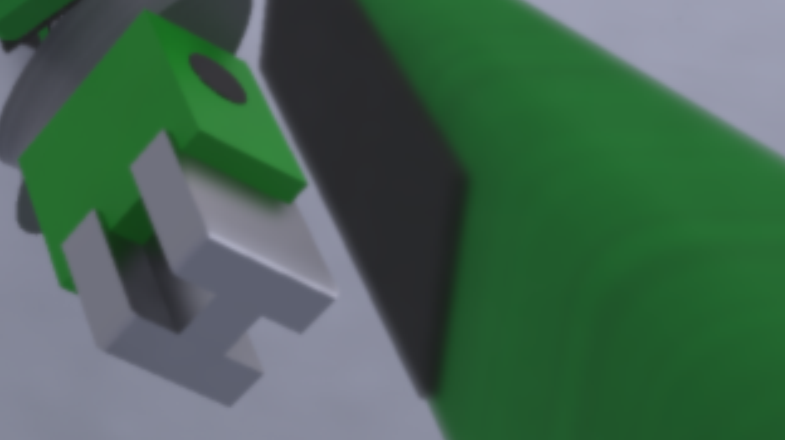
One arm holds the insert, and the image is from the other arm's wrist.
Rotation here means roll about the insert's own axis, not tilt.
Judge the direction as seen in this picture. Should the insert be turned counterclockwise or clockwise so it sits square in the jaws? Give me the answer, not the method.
Clockwise
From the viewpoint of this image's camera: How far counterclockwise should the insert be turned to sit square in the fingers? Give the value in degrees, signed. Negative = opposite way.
-17
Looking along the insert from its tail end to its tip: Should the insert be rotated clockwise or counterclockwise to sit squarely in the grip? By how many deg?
Counterclockwise, 17°
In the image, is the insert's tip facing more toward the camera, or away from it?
Toward
